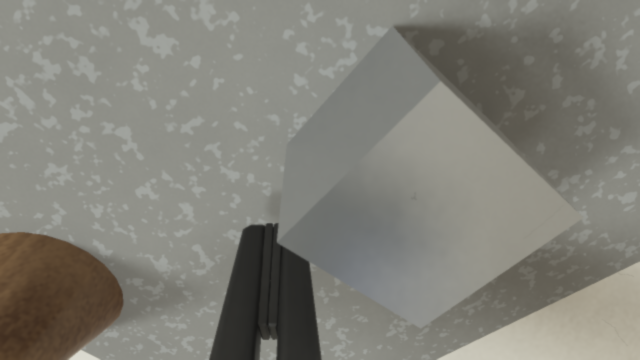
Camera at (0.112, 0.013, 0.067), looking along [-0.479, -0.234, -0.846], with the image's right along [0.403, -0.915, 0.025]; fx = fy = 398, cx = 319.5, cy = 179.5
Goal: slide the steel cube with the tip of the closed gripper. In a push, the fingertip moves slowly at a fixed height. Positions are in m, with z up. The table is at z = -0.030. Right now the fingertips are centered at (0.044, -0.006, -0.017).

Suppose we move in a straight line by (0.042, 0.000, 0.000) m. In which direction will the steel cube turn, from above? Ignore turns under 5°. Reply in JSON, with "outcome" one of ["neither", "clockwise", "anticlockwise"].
{"outcome": "clockwise"}

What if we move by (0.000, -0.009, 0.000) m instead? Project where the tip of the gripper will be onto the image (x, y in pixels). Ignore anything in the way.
(305, 241)
